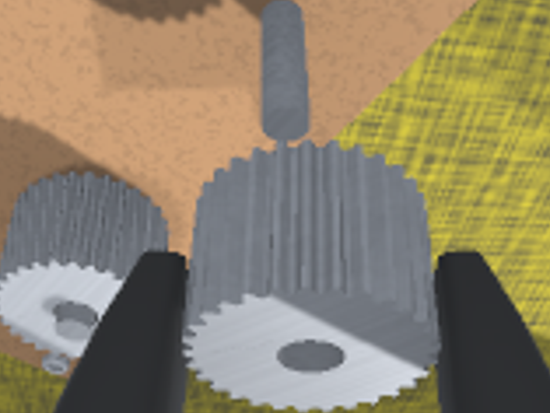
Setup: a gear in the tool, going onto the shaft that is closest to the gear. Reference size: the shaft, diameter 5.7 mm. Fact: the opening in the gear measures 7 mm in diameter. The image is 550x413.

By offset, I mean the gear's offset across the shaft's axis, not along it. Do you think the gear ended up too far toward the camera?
No

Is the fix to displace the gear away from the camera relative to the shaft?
No

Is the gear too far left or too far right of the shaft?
right

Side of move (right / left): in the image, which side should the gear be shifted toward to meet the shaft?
Left

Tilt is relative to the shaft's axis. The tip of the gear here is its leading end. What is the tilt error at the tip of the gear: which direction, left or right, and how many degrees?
Right, 3°

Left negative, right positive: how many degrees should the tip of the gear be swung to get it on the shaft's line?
-3°

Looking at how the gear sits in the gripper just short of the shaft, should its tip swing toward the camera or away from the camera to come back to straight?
Its tip should swing 4° away from the camera.

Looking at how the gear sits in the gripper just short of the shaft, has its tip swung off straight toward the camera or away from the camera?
Its tip has swung 4° toward the camera.

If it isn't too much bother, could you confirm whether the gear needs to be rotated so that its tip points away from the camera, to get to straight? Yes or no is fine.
Yes
